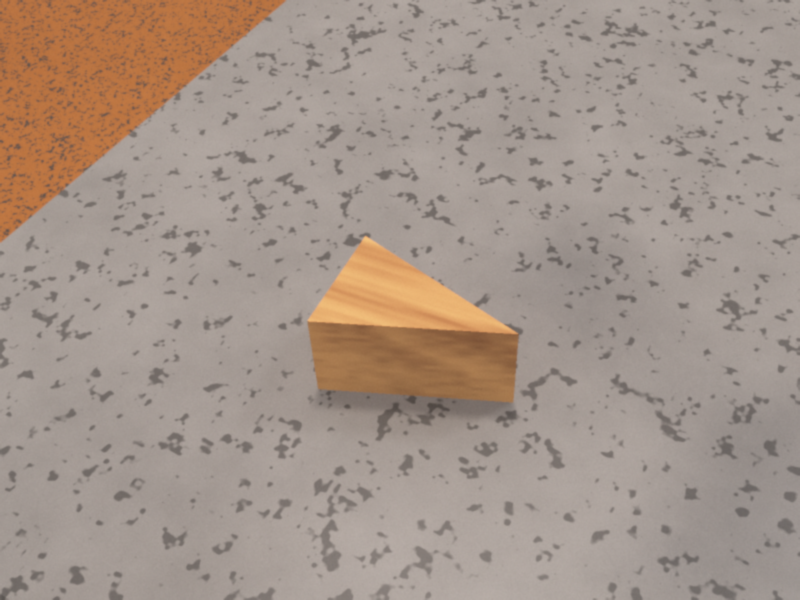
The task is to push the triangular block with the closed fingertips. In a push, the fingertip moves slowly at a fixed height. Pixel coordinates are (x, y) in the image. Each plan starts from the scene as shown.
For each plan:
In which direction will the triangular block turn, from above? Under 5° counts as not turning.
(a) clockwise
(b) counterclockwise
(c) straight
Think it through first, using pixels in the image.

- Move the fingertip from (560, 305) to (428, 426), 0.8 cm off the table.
Center of mass: (397, 330)
Looking along the push, its line passes 3.3 cm left of the center of mass.
Pushing on the left turns it clockwise.
Answer: a

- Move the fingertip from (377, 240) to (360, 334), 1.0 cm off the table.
Center of mass: (397, 330)
Looking along the push, its line passes 1.6 cm right of the center of mass.
Pushing on the right turns it counterclockwise.
Answer: b

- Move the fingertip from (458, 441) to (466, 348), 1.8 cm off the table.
Center of mass: (397, 330)
Looking along the push, its line passes 2.8 cm right of the center of mass.
Pushing on the right turns it counterclockwise.
Answer: b

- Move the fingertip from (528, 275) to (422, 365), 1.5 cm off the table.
Center of mass: (397, 330)
Looking along the push, its line passes 1.6 cm left of the center of mass.
Pushing on the left turns it clockwise.
Answer: a

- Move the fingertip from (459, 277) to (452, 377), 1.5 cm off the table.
Center of mass: (397, 330)
Looking along the push, its line passes 2.3 cm left of the center of mass.
Pushing on the left turns it clockwise.
Answer: a

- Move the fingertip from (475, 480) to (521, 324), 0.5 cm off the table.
Center of mass: (397, 330)
Looking along the push, its line passes 4.4 cm right of the center of mass.
Pushing on the right turns it counterclockwise.
Answer: b
